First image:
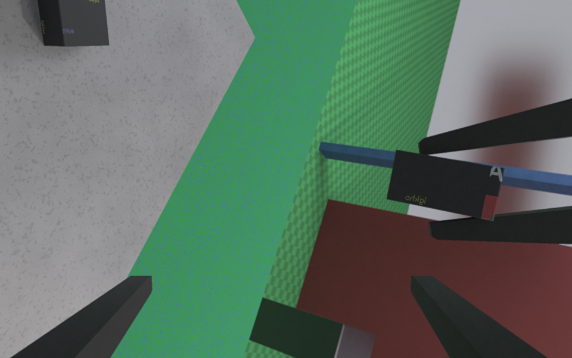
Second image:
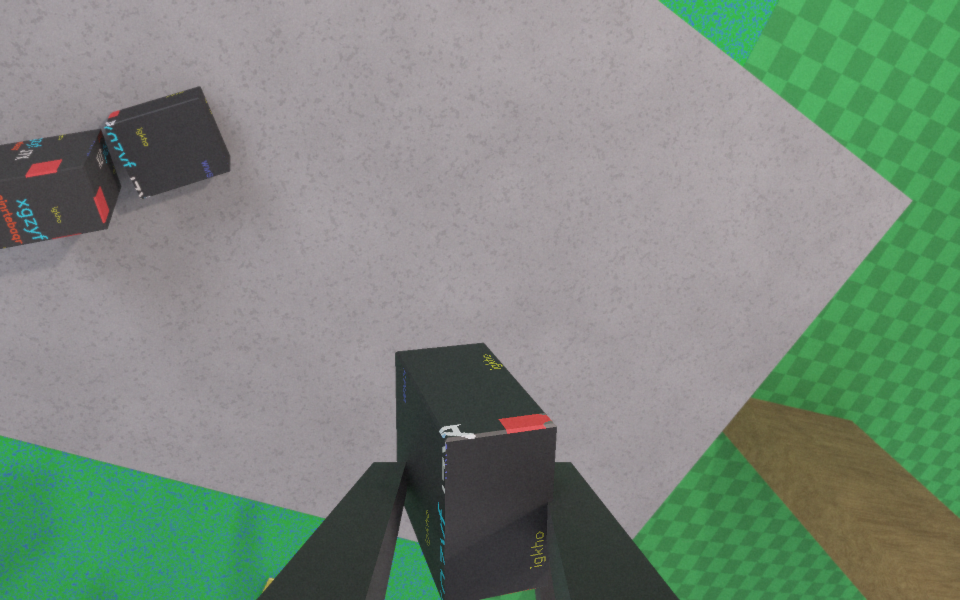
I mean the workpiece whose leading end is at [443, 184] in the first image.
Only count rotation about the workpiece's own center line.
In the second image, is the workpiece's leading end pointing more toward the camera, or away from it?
Away
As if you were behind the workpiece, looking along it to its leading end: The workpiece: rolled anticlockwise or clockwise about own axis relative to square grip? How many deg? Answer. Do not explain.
Anticlockwise, 17.9°
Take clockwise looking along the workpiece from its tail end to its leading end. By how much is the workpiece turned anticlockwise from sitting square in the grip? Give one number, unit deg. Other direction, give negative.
17.9
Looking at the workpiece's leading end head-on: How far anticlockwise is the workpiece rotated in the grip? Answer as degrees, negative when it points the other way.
-17.9
